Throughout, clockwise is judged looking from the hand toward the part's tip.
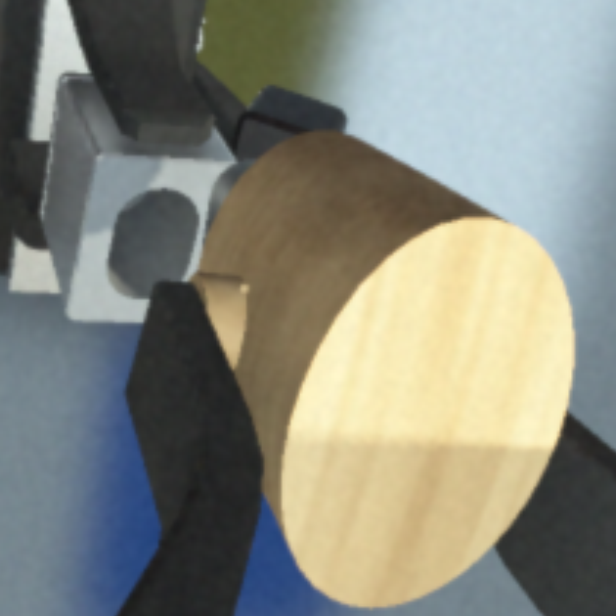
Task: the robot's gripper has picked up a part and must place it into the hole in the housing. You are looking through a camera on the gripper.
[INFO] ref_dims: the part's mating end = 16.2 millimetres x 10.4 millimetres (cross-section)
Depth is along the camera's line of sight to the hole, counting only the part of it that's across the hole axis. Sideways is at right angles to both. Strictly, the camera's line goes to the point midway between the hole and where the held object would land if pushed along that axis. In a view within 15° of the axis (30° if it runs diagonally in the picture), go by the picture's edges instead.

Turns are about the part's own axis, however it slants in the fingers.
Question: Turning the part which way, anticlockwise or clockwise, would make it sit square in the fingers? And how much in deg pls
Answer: 0.7° anticlockwise
